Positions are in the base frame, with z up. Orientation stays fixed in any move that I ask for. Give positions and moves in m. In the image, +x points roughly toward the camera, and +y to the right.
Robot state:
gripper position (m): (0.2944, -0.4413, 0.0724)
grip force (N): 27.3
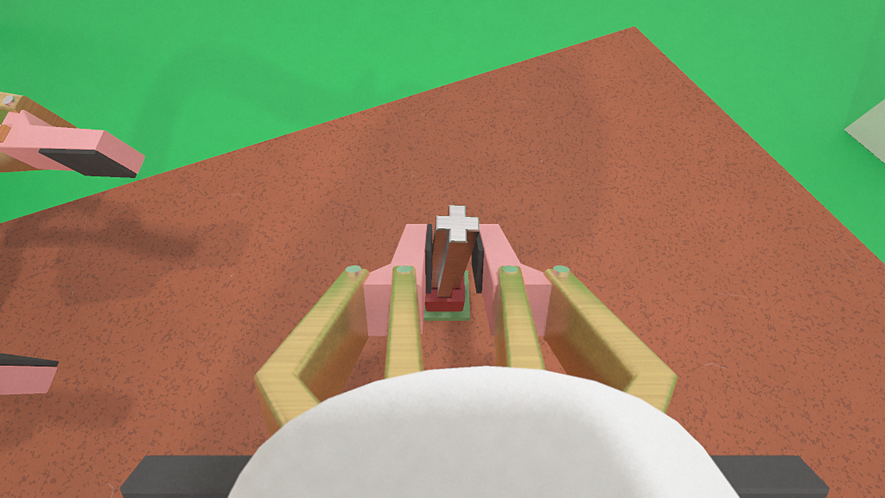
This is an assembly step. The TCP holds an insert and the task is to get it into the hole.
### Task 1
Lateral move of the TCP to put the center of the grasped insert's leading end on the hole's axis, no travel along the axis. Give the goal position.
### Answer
(0.2906, -0.4409, 0.0724)

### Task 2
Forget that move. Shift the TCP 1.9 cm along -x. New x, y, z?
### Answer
(0.2754, -0.4413, 0.0724)

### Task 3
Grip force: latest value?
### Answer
27.3 N
